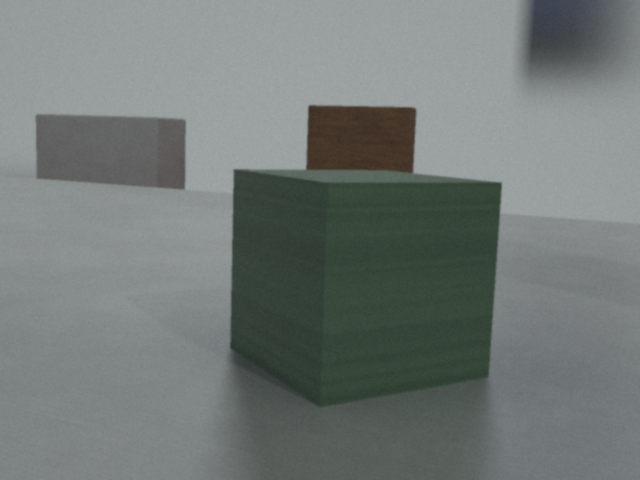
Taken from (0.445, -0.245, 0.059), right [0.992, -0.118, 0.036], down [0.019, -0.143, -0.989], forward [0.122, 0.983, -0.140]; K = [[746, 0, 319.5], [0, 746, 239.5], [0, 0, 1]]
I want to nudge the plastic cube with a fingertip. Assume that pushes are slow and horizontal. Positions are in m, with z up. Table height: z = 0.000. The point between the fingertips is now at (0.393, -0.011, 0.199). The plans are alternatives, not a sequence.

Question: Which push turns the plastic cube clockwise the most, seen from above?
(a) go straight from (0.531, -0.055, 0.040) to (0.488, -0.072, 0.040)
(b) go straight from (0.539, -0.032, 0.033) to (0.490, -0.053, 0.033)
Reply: (a)

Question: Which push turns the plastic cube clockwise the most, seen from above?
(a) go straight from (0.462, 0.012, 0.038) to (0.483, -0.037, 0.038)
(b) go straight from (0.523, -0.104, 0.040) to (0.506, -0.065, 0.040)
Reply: (a)

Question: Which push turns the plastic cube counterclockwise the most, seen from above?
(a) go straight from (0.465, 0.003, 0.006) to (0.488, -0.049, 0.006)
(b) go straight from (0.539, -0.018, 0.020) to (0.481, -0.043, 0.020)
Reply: (b)
